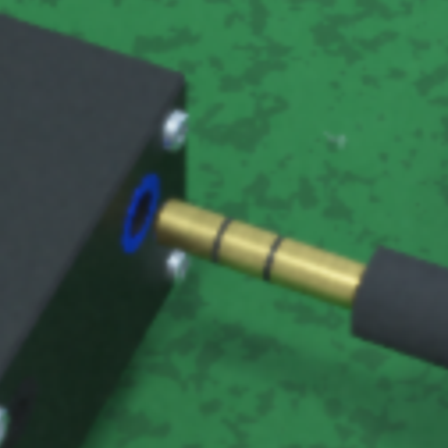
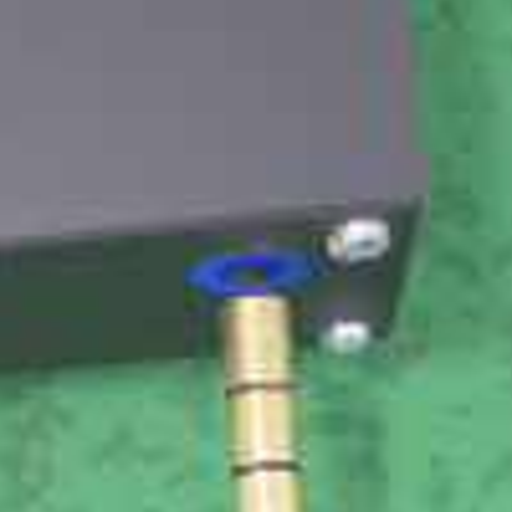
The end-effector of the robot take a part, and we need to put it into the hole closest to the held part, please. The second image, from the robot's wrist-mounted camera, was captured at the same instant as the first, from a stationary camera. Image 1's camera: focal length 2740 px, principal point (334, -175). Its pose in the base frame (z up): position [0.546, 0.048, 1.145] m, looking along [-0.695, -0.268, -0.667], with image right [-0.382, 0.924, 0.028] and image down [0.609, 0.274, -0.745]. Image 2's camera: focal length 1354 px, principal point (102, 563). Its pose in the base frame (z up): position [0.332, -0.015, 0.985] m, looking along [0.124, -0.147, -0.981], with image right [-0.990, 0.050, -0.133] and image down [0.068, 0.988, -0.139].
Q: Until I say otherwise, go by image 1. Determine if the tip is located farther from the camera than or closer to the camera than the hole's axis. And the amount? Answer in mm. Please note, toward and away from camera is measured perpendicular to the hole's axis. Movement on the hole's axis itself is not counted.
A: 0.0 mm
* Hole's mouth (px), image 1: (140, 213)
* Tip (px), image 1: (159, 219)
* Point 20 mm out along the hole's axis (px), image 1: (278, 261)
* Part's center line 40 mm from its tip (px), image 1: (438, 315)
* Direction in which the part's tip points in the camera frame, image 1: [-0.92, -0.27, 0.27]
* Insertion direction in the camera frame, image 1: [-0.92, -0.27, 0.27]
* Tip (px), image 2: (253, 297)
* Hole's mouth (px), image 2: (250, 271)
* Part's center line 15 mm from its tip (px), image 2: (264, 452)
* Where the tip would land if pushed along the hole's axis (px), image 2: (251, 270)
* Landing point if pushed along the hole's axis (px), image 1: (141, 213)
